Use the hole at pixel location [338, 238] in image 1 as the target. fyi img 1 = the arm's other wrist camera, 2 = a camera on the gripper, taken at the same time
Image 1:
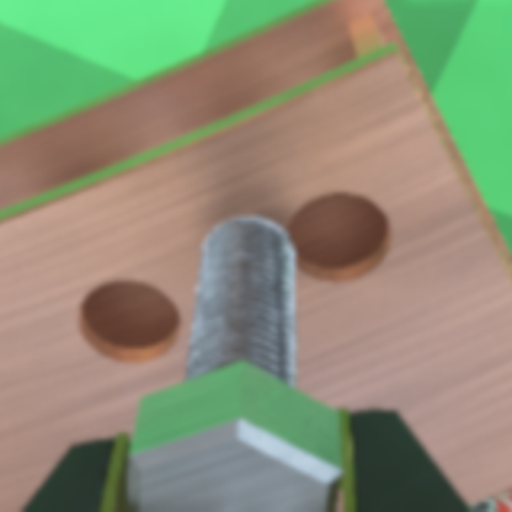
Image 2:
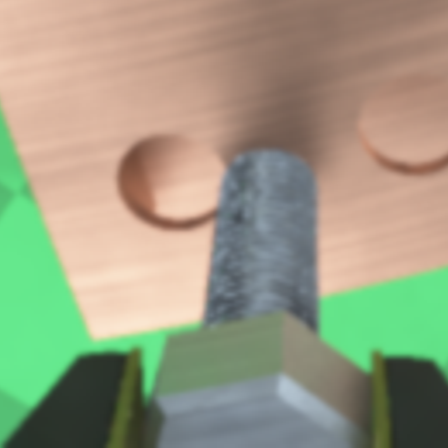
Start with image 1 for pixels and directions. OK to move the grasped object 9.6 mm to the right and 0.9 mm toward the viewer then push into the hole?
Yes. It's already straight, so go ahead.
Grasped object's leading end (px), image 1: (248, 254)
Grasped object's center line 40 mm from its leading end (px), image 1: (233, 481)
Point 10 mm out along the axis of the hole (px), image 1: (346, 284)
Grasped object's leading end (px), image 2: (269, 188)
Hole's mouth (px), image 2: (172, 183)
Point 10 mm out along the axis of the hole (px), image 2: (158, 229)
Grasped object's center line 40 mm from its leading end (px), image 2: (253, 436)
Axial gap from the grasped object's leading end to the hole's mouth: 0.4 mm
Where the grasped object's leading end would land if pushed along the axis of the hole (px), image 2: (269, 186)
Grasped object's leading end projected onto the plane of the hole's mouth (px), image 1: (248, 252)
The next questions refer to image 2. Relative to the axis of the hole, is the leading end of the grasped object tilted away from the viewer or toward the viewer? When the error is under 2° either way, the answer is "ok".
ok
